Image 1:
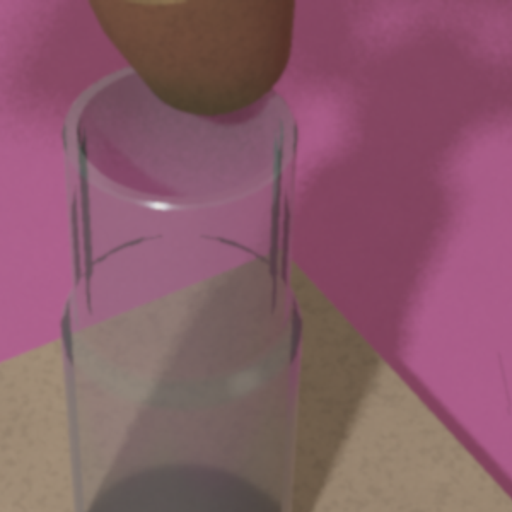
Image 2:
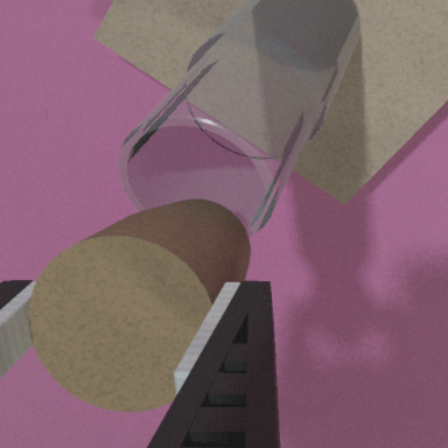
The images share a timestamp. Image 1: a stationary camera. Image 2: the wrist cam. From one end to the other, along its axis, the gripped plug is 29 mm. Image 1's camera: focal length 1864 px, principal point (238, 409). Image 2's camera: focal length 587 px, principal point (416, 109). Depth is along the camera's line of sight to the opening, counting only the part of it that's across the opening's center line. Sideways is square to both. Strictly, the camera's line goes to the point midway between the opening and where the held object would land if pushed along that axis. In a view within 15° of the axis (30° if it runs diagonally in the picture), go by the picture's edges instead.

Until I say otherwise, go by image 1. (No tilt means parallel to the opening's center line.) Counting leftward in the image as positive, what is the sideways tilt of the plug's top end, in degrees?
11°
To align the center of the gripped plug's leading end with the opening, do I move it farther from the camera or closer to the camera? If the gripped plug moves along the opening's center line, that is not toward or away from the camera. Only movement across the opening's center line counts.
closer
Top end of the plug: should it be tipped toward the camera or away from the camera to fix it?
away
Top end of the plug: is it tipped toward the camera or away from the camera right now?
toward
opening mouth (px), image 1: (180, 128)
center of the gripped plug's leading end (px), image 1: (215, 49)
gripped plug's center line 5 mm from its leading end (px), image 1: (208, 27)
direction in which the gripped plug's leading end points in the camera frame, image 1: [0.17, 0.39, 0.90]
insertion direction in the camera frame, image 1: [-0.02, 0.68, 0.74]
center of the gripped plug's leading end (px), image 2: (199, 249)
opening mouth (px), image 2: (196, 185)
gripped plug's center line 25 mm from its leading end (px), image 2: (134, 313)
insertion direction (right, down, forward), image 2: [0.08, -0.49, 0.87]
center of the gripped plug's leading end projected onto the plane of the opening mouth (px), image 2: (206, 235)
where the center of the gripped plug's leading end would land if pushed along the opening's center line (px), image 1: (215, 73)
